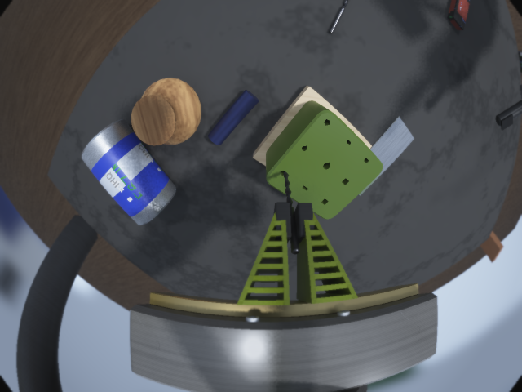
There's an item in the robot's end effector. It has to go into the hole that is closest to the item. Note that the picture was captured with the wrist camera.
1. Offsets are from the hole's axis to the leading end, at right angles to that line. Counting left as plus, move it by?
2.1 mm
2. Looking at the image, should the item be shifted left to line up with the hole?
Yes
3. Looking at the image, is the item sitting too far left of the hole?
No
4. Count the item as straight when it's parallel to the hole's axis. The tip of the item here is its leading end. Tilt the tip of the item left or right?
Left
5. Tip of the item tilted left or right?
Right
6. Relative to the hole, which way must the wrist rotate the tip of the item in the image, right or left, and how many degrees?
Left, 1.6 degrees
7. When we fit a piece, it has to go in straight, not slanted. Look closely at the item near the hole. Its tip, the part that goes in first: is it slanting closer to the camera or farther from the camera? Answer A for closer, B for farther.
A
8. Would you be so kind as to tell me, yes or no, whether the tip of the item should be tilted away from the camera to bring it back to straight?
Yes
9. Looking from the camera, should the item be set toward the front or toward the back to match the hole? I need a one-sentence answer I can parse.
It should be set toward the back.
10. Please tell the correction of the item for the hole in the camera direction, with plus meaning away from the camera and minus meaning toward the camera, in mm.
+1.1 mm
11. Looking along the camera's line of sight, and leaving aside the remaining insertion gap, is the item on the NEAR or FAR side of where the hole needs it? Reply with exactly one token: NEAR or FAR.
NEAR
